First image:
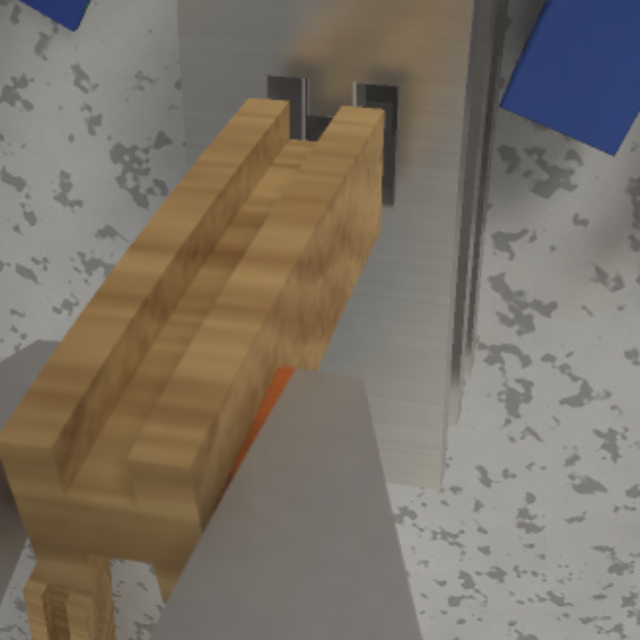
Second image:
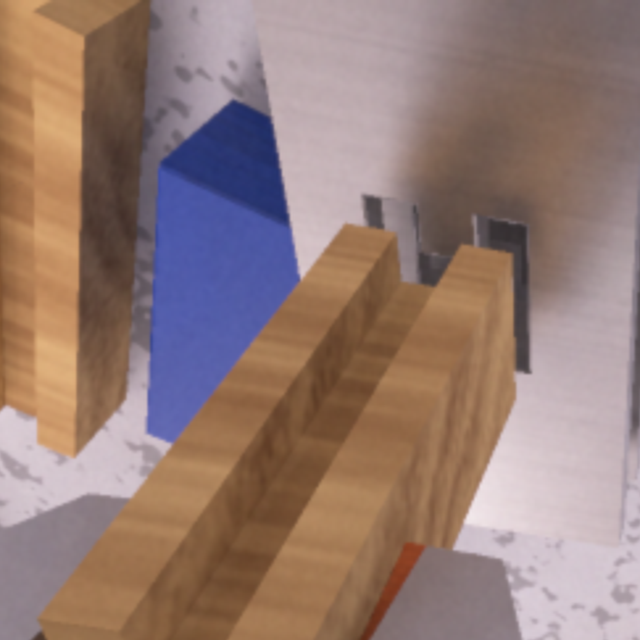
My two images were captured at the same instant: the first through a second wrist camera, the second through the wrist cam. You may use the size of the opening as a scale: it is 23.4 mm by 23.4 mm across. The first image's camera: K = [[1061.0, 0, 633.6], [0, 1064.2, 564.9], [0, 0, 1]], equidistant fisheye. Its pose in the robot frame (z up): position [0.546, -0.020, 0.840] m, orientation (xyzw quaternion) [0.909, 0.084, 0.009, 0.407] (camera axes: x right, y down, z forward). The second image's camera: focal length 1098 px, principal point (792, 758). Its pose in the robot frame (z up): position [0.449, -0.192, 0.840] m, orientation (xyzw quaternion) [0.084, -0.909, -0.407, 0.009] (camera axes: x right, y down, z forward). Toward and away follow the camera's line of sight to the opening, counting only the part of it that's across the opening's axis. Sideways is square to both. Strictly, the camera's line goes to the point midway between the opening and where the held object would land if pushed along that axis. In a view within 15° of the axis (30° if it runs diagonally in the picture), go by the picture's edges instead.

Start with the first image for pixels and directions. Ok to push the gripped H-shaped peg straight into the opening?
Yes. It's lined up and straight, so push it straight in.
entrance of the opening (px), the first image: (330, 142)
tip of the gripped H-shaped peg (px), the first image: (315, 165)
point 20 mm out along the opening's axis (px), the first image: (295, 197)
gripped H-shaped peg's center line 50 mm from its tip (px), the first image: (209, 341)
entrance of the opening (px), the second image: (451, 289)
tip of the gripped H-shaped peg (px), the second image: (435, 316)
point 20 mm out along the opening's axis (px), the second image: (414, 353)
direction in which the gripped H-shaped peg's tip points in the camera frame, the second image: [0.05, -0.74, 0.67]
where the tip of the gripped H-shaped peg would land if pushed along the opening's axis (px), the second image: (451, 289)
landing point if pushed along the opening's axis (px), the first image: (330, 142)
